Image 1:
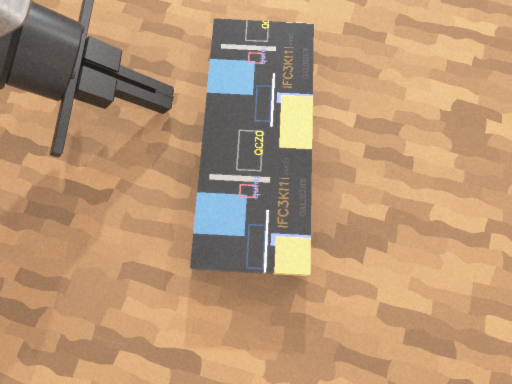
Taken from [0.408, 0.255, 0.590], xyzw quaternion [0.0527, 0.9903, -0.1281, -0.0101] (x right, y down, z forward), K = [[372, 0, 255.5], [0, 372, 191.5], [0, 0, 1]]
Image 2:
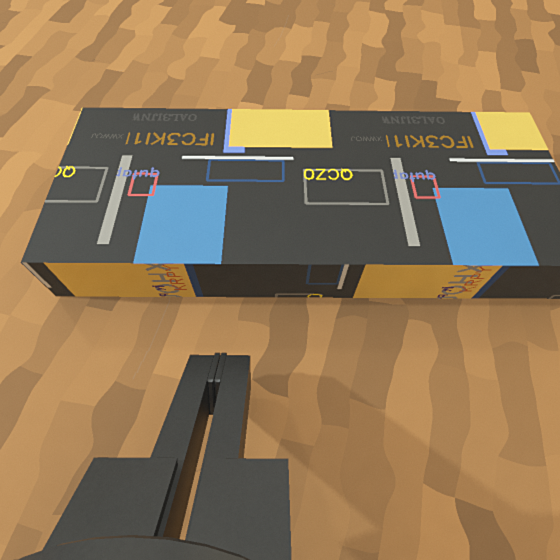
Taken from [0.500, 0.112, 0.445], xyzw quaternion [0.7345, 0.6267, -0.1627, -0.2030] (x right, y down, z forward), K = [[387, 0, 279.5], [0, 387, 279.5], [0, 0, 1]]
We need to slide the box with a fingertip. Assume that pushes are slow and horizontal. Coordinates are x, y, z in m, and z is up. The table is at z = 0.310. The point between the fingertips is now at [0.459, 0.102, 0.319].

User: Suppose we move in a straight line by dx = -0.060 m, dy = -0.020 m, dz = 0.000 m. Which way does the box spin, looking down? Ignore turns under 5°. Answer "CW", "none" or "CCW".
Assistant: CW

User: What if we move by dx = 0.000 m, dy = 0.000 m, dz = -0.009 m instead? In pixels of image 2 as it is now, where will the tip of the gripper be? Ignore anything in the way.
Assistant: [224, 376]

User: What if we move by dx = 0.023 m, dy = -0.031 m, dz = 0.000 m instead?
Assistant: [122, 461]
